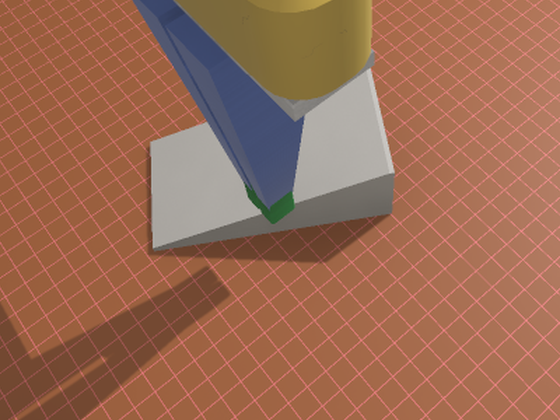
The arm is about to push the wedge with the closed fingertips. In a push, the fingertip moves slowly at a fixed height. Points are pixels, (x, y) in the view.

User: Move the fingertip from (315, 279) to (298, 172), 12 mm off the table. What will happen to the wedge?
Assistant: It slides along with almost no turn.
